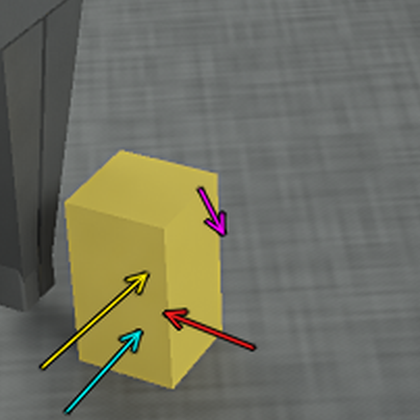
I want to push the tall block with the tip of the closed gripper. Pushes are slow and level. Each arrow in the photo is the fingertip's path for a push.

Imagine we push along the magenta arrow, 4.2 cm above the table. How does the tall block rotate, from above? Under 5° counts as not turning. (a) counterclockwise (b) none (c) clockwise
c

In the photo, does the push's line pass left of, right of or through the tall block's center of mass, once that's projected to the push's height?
Right of it

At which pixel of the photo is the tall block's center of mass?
(146, 269)

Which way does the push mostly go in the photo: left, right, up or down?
down

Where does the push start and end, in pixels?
From (200, 189) to (222, 232)
